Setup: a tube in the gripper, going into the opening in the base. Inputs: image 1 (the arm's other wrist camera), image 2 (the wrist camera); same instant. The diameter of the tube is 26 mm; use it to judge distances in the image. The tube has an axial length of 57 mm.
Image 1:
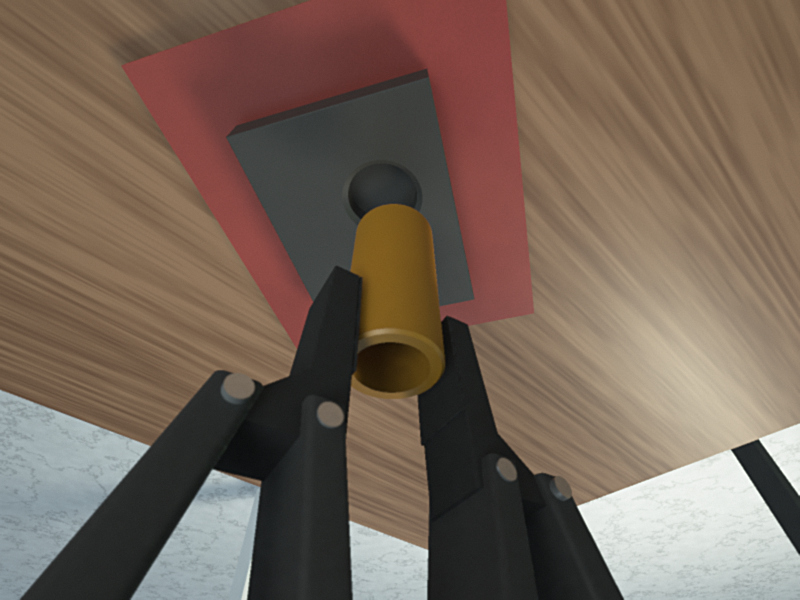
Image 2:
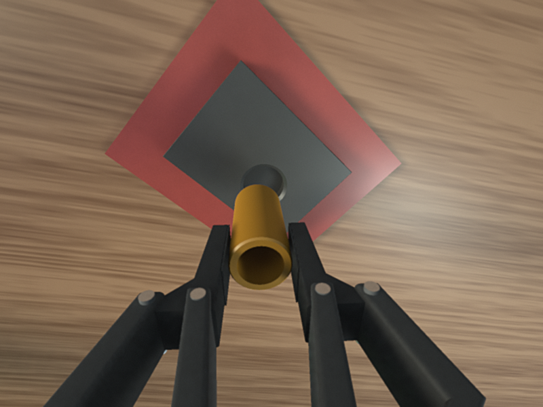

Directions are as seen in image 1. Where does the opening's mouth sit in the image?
(382, 199)

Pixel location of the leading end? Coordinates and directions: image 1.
(394, 238)

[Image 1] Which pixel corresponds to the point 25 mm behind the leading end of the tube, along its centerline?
(393, 285)

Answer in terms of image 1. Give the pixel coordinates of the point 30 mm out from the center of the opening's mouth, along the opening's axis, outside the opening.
(379, 241)

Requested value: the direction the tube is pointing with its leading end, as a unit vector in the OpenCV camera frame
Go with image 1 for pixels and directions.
[0.00, -0.66, 0.75]

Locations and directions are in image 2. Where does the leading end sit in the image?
(257, 205)

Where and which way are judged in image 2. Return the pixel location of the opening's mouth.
(263, 186)

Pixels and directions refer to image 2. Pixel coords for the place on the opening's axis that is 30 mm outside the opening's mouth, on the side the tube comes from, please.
(266, 207)

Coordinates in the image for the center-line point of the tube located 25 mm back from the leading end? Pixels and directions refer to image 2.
(258, 226)

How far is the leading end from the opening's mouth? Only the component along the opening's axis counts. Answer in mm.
25.4 mm

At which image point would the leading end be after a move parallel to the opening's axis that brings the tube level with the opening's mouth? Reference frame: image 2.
(256, 188)

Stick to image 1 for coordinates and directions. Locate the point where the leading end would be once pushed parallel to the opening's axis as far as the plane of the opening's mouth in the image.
(394, 203)

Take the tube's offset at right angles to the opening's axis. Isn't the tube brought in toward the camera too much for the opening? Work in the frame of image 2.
No

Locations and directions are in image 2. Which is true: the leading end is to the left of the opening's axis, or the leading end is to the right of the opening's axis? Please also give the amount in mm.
5.0 mm left
